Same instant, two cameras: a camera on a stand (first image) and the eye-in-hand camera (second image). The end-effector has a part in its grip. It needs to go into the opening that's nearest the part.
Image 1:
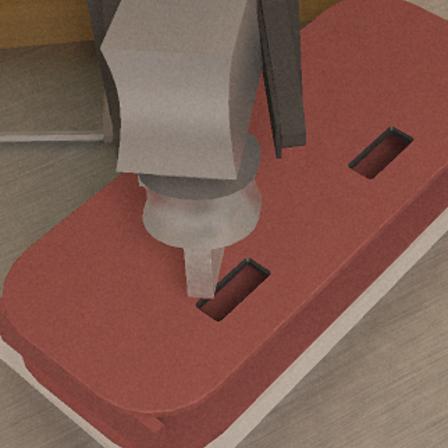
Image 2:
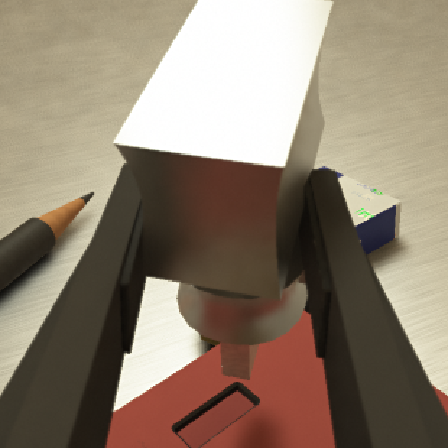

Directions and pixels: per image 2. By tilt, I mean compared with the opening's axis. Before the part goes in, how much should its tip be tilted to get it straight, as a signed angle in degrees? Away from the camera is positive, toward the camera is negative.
-10°
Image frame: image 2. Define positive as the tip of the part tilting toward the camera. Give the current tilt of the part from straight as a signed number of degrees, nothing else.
-10
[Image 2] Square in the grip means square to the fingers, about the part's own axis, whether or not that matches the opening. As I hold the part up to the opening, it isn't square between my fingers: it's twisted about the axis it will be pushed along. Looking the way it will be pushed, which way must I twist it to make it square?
Counterclockwise
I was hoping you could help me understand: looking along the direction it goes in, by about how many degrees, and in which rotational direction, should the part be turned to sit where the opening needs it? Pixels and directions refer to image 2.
34° clockwise
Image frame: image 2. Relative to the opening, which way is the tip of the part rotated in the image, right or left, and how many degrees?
Right, 2 degrees
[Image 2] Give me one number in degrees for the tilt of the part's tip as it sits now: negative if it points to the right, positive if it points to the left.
-2°
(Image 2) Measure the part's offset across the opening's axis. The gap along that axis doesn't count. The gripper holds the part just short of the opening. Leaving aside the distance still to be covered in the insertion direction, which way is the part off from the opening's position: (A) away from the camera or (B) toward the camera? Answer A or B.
A
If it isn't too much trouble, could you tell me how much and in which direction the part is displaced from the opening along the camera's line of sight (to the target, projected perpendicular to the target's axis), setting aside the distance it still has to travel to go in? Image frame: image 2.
5.9 mm away from the camera
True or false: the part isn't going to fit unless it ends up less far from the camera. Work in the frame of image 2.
True
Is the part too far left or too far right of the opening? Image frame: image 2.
right
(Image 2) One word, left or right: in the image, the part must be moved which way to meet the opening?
left
